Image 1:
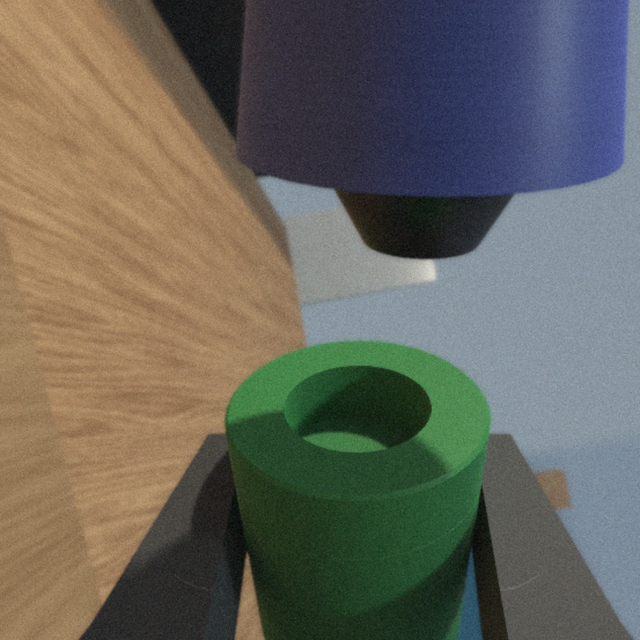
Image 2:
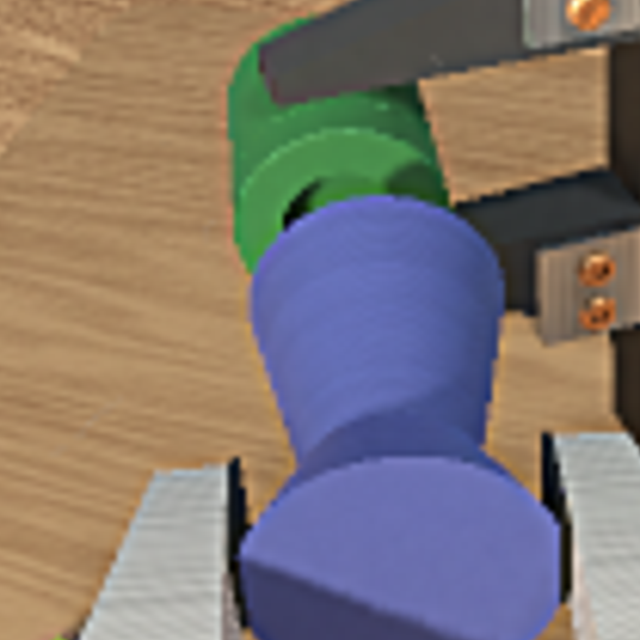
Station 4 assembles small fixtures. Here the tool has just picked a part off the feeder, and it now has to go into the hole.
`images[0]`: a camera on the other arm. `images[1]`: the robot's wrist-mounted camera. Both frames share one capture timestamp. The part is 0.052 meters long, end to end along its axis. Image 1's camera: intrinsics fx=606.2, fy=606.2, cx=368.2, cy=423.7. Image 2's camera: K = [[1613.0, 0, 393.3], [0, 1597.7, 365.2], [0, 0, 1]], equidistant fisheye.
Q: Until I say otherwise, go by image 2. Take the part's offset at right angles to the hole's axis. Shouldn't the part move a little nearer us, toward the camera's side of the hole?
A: No
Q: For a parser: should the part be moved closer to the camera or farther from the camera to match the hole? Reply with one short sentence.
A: It should be moved farther from the camera.
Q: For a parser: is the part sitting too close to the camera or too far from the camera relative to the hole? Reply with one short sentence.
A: It is too close to the camera.
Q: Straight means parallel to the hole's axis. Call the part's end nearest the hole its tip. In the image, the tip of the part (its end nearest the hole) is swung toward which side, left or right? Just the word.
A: right
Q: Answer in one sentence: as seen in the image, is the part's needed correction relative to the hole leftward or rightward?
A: Its needed correction is leftward.
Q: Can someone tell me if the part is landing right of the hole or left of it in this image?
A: It's landing right of it.
